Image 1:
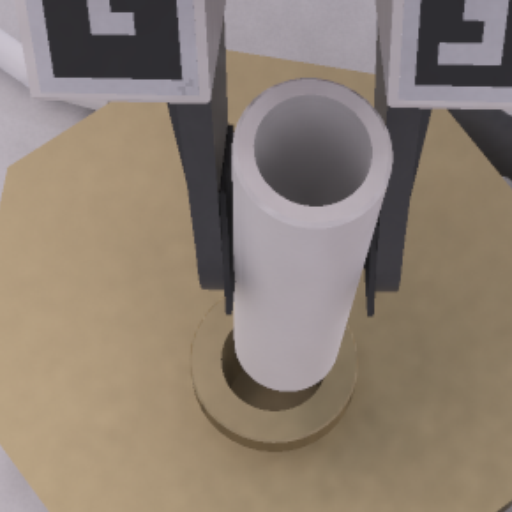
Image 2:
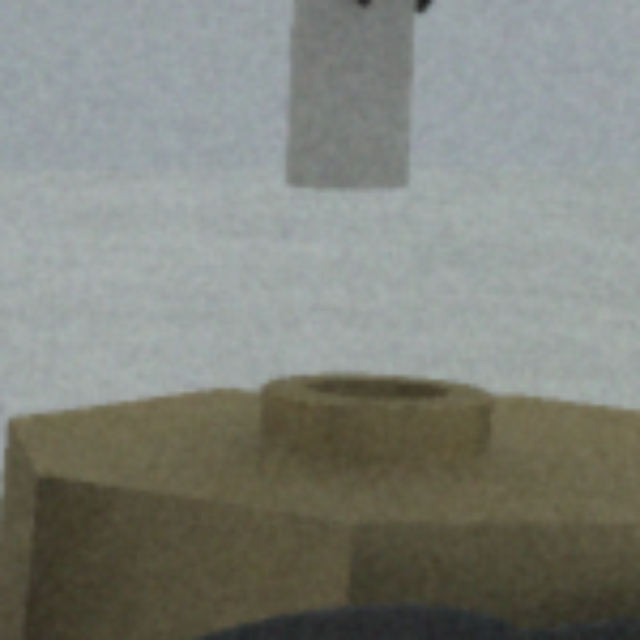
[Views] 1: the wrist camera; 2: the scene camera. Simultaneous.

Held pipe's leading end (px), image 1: (286, 340)
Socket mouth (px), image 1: (274, 360)
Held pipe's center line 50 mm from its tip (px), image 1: (307, 189)
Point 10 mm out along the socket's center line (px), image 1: (274, 340)
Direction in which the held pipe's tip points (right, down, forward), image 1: [-0.10, 0.15, 0.98]
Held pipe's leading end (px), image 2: (347, 184)
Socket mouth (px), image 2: (378, 389)
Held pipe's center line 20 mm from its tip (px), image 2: (353, 29)
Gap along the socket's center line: 26 mm
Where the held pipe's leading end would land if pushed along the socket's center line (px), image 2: (330, 386)
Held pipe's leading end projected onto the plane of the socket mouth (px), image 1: (285, 392)
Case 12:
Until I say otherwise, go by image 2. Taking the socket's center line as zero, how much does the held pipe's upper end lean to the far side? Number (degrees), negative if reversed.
-1
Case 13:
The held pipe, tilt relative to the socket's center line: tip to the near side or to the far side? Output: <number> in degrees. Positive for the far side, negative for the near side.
1
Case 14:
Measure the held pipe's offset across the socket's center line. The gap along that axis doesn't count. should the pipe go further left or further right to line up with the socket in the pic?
further right
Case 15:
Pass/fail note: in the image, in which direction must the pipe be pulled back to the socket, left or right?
Right
